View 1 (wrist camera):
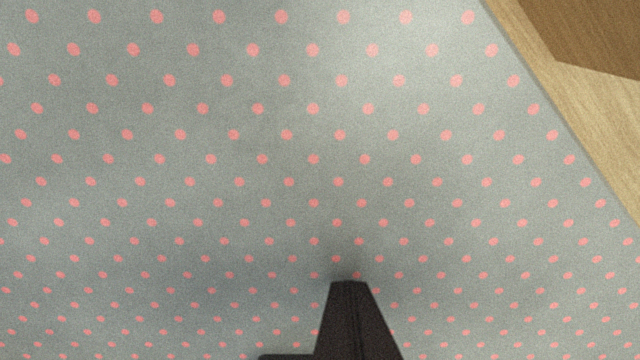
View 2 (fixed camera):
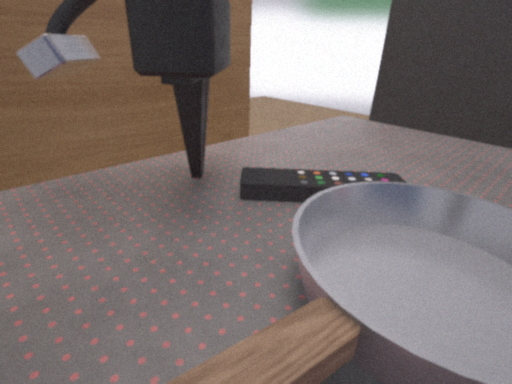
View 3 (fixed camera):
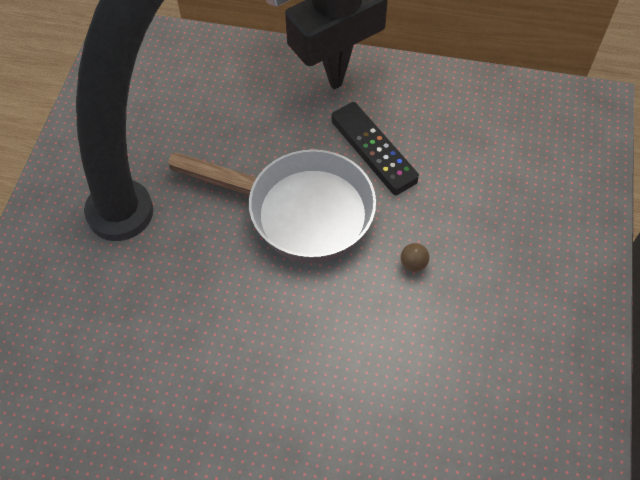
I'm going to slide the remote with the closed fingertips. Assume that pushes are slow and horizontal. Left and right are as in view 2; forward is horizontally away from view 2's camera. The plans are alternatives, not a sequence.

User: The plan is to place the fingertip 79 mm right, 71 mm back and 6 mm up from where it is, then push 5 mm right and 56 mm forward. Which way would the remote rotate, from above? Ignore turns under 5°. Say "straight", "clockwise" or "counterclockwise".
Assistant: clockwise

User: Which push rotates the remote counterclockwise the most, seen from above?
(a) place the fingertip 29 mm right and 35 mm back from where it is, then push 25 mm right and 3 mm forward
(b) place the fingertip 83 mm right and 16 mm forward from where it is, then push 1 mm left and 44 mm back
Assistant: (b)

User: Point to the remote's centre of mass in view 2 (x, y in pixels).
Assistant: (322, 185)

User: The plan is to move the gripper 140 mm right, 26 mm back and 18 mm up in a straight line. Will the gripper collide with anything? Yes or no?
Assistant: Yes

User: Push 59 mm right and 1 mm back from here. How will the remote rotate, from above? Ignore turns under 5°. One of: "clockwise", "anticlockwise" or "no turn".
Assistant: no turn

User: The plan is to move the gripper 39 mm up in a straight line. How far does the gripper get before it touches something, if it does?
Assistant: All the way

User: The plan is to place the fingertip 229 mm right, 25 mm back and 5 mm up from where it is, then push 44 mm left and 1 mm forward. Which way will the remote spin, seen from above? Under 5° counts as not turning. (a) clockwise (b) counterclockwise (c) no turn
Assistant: c

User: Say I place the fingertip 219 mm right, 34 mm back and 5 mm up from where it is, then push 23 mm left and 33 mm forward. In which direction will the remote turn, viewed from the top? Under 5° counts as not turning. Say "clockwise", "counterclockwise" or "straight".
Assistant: counterclockwise

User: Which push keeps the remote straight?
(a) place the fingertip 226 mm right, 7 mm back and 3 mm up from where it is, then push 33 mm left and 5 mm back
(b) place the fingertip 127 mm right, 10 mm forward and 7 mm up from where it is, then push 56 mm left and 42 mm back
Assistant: (a)

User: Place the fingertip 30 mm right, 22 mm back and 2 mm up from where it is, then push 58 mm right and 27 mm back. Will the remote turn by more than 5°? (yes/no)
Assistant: yes

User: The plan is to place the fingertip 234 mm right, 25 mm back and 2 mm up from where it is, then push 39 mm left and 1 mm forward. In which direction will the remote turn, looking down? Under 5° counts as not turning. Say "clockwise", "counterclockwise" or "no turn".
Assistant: no turn

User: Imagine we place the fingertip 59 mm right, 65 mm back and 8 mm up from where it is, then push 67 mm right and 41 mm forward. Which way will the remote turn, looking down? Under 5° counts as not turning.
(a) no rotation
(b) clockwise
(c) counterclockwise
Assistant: b

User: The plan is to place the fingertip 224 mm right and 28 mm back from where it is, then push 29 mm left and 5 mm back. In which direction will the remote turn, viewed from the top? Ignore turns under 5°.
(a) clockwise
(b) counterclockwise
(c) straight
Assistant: c

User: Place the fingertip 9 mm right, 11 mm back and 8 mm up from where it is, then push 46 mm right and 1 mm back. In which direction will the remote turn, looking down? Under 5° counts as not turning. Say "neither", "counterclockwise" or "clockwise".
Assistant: neither
